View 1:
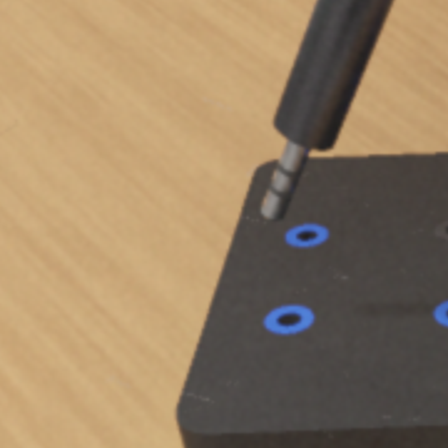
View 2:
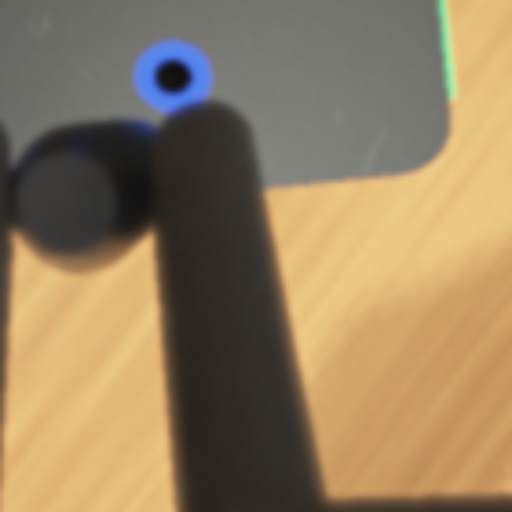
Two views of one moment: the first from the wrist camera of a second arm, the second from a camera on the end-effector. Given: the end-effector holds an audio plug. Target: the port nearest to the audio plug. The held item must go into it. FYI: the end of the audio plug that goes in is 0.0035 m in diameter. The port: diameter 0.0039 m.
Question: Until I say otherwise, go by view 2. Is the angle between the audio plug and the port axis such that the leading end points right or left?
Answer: Right
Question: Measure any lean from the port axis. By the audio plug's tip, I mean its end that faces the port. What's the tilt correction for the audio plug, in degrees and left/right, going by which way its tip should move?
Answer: 4° left
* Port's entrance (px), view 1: x=289, y=319
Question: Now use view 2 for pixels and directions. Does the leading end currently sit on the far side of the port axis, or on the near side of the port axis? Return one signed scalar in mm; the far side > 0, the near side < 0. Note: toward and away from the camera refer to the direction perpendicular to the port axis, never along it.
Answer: 1.0
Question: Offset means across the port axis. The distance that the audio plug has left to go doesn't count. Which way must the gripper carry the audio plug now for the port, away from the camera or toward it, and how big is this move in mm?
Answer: Toward the camera, 1.0 mm.
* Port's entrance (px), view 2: x=173, y=76
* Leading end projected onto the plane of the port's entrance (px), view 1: x=287, y=310
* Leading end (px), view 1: x=271, y=215
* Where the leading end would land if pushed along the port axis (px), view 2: x=147, y=85
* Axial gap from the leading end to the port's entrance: 16.3 mm
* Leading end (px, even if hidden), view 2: x=142, y=169
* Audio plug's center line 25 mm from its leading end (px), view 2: x=113, y=182
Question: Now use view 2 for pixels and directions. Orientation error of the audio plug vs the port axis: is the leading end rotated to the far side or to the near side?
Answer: Far side
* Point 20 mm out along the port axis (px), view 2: x=170, y=181
